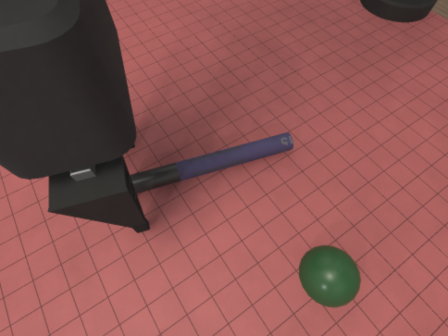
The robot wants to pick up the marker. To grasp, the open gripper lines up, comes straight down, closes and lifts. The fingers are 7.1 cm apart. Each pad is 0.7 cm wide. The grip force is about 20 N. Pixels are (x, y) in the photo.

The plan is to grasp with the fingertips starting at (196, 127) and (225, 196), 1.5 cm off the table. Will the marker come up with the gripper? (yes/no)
no
